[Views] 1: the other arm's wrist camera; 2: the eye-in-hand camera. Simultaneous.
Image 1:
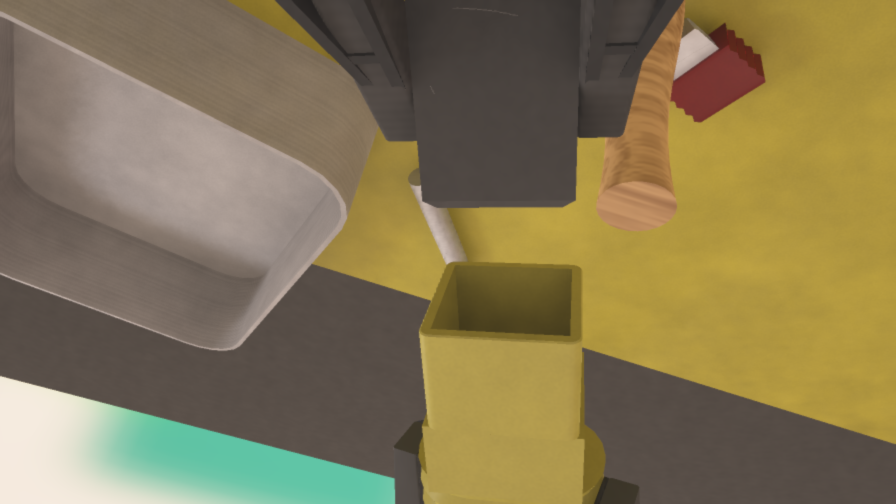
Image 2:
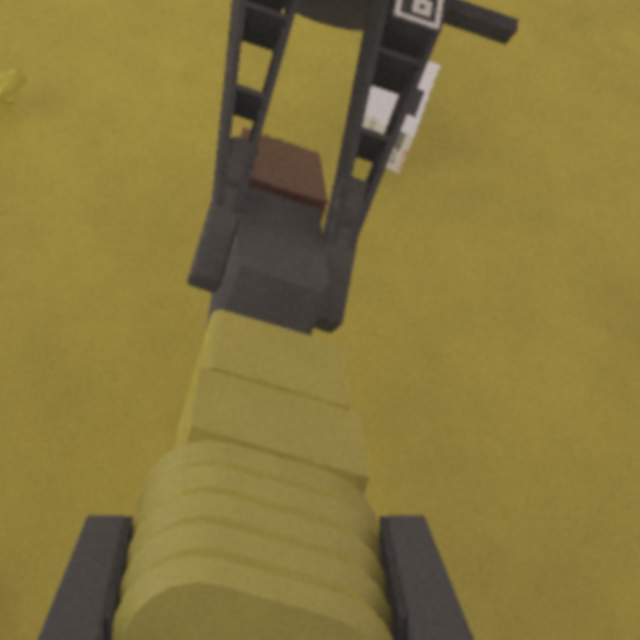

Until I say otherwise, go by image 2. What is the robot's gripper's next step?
Turn the held attachment 3 degrees clockwise, as seen from its back end. Shift the held attachment 1.3 mm to the right and 3.4 mm nearer to the camera. Then slide it straight on.
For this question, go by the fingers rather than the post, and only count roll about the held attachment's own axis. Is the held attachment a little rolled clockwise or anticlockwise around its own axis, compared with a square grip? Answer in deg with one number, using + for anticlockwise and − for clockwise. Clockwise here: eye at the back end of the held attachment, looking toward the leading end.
-16
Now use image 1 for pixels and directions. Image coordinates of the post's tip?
[502, 185]
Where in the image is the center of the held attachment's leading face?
[506, 296]
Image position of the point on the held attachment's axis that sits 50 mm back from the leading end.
[511, 478]
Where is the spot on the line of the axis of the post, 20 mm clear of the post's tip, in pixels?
[505, 282]
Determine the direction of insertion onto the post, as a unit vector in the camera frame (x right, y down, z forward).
[-0.06, -0.90, -0.42]
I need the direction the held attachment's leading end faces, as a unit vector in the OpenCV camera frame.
[-0.06, -0.90, -0.42]
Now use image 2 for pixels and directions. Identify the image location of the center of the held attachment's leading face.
[260, 390]
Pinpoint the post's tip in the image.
[266, 317]
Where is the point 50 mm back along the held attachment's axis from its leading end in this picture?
[256, 568]
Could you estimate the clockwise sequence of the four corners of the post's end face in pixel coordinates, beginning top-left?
[240, 264], [320, 292], [292, 368], [213, 341]
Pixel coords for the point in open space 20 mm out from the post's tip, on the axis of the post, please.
[266, 361]
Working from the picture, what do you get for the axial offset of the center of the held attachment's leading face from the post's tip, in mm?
25.4 mm
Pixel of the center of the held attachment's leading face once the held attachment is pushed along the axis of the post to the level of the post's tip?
[261, 330]
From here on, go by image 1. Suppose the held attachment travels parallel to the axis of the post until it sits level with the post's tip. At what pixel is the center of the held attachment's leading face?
[503, 178]
